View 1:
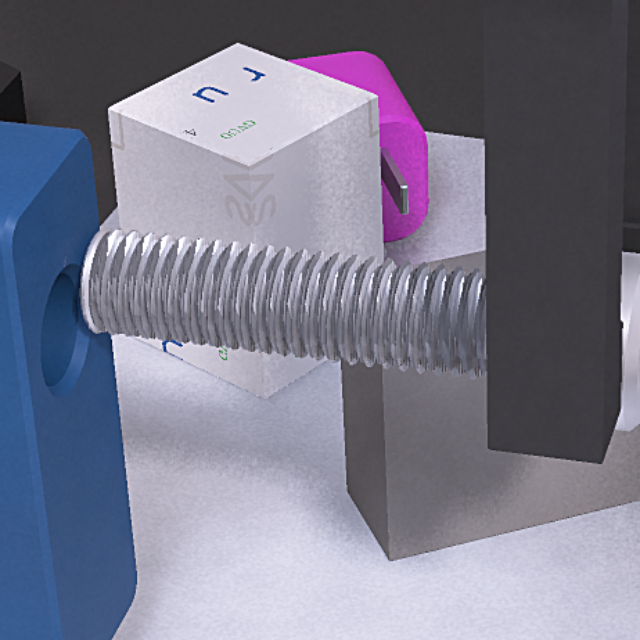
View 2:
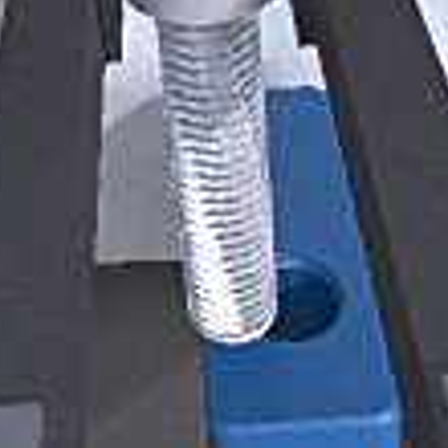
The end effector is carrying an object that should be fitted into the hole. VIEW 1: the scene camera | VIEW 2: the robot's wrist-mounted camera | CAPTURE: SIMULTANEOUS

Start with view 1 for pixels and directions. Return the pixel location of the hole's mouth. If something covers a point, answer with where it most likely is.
[66, 330]
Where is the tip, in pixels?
[98, 279]
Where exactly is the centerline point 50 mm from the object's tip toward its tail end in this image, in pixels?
[429, 318]
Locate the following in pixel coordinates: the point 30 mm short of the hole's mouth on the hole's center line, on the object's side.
[265, 355]
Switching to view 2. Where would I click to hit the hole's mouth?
[291, 297]
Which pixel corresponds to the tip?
[232, 309]
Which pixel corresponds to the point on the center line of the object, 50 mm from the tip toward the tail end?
[213, 87]
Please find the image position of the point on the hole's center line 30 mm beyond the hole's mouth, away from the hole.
[284, 173]
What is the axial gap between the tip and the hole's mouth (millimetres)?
1.1 mm
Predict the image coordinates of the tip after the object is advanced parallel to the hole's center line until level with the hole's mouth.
[233, 313]
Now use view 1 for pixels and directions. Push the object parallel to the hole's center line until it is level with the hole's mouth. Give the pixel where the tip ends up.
[91, 278]
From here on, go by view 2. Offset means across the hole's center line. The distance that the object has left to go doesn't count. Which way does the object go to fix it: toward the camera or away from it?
Away from the camera, 2.9 mm.
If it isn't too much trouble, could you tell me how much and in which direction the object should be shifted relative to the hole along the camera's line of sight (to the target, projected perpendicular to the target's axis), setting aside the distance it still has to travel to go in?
2.9 mm away from the camera
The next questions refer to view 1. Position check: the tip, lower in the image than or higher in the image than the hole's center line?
Higher
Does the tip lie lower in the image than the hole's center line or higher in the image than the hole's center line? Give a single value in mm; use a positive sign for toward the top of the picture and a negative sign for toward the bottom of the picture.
7.9
